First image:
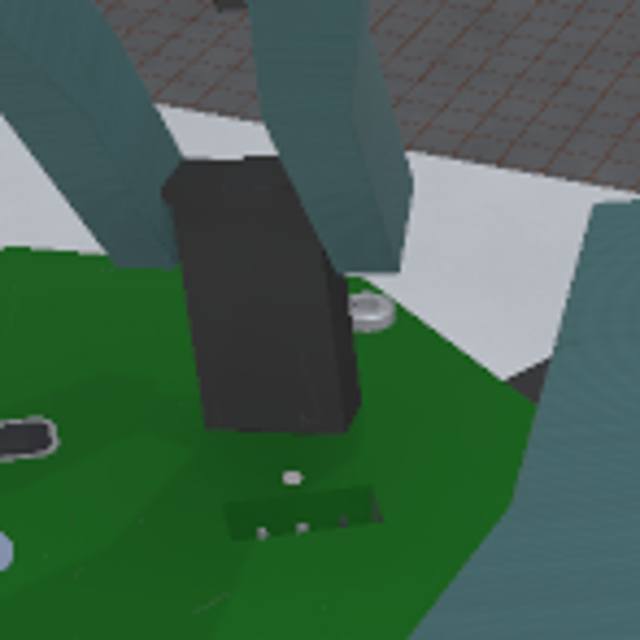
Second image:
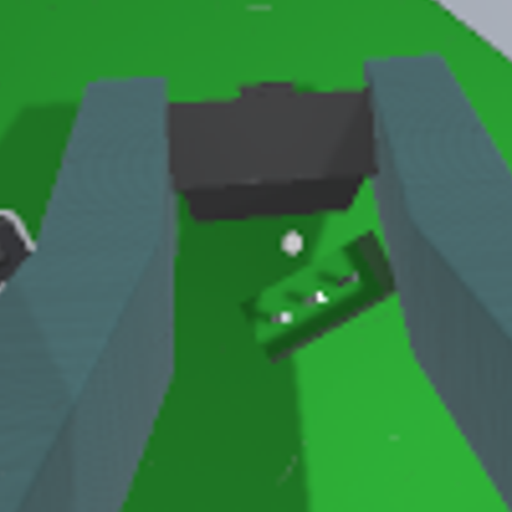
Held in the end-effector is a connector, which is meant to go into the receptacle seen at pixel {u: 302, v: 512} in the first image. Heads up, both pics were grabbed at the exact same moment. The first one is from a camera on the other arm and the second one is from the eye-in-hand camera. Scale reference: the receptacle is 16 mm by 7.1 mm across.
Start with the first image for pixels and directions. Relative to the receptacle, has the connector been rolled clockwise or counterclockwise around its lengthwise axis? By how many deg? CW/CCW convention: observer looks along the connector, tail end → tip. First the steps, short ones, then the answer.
Across its tip, its midline runs from (214, 415) to (354, 421)
Matched to the receptacle, that would run from (212, 431) to (355, 405)
So it's rolled about 25° clockwise
=> clockwise, 25 degrees
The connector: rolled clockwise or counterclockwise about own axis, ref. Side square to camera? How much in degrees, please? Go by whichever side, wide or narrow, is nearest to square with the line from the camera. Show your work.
Across its tip, its midline runs from (214, 415) to (354, 421)
Square to the camera, that would run from (211, 428) to (356, 408)
So it's rolled about 20° clockwise
=> clockwise, 20 degrees
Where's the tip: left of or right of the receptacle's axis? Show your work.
Tip at (284, 418), receptacle at (302, 512)
Gap along the axis ≈ 3.7 mm
Pushed straight in, it lands at (285, 447)
Its miss has a component of 15.0 px left
Scale that way ≈ 9.49 px/mm
Offset = 15.0 / 9.49 = 1.6 mm
=> left
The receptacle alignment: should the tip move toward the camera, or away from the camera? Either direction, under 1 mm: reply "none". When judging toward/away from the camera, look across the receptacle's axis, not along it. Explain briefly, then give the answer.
Tip at (284, 418), receptacle at (302, 512)
Gap along the axis ≈ 3.7 mm
Pushed straight in, it lands at (285, 447)
Its miss has a component of 66.3 px away from the camera
Scale that way ≈ 5.27 px/mm
Offset = 66.3 / 5.27 = 12.6 mm
=> toward
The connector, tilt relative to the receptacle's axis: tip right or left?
right
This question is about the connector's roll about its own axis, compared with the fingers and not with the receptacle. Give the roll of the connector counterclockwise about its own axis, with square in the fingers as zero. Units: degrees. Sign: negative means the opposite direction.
0
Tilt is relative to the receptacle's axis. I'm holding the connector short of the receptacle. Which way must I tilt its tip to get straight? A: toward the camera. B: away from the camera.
B
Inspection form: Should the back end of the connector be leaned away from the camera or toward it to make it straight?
The back end should be leaned 3° toward the camera.
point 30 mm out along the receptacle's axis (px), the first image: (294, 263)
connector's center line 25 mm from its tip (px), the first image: (255, 210)
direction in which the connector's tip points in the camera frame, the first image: [0.07, 0.89, 0.45]
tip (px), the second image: (268, 184)
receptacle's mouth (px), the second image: (322, 296)
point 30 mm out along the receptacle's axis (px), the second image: (373, 282)
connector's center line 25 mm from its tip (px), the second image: (271, 146)
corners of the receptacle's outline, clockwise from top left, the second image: (238, 305), (371, 229), (405, 288), (272, 364)
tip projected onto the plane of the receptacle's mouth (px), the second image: (264, 188)
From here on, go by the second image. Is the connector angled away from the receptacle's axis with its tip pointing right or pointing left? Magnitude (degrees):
right, 6 degrees
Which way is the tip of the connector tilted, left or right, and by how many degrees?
Right, 6 degrees
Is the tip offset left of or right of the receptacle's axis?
left
